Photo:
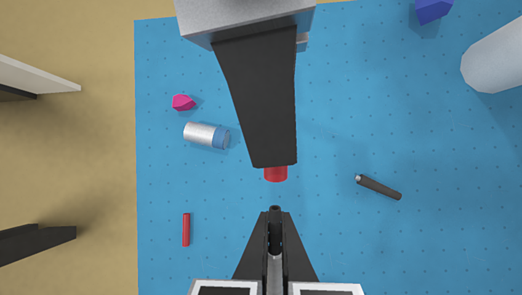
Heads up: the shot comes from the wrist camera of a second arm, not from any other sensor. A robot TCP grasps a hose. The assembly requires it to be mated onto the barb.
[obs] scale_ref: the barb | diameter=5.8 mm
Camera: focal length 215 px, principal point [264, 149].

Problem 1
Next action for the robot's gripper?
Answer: Shift the hose 0.0012 m nearer to the camera. Then guide it straight on.

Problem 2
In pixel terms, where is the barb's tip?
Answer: [275, 208]

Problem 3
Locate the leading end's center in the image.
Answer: [275, 177]

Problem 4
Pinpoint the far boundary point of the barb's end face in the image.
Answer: [275, 204]

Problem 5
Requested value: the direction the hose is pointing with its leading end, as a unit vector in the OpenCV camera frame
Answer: [0.01, 0.96, 0.29]

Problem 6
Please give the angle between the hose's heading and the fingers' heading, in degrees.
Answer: 9

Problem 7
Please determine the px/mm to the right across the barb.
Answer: 2.6

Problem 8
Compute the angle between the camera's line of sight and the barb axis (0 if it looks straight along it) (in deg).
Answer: 57

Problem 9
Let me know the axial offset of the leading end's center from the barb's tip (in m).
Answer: 0.0125

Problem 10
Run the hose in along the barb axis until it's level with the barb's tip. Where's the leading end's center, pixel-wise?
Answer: [275, 206]

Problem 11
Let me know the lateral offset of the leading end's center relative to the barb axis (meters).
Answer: 0.0012
